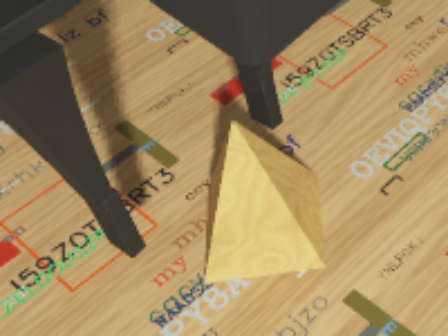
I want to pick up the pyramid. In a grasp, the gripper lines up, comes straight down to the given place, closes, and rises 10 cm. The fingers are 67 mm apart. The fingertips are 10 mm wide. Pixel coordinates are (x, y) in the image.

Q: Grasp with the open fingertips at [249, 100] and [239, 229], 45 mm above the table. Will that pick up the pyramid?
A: Yes
